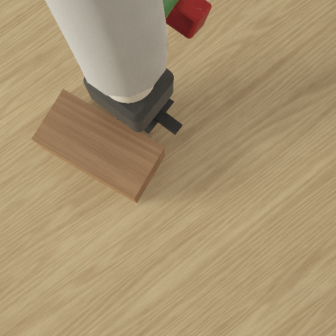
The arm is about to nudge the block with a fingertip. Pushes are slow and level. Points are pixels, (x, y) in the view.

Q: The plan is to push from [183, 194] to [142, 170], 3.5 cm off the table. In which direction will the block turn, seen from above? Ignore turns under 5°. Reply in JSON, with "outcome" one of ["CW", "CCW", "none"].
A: {"outcome": "none"}
